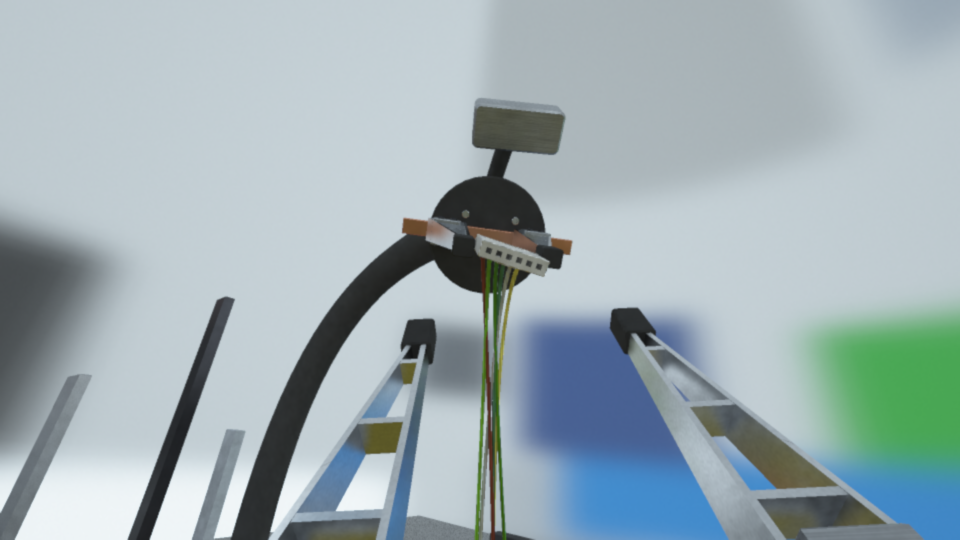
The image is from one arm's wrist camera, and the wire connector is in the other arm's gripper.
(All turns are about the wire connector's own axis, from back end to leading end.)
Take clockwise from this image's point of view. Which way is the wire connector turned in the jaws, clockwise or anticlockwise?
Clockwise
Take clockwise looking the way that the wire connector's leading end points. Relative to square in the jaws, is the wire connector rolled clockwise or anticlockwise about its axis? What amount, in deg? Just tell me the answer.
Anticlockwise, 10.5°
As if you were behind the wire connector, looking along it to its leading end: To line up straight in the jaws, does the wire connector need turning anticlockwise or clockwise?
Clockwise
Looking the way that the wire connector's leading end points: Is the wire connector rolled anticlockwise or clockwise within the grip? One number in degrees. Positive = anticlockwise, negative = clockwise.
10.5
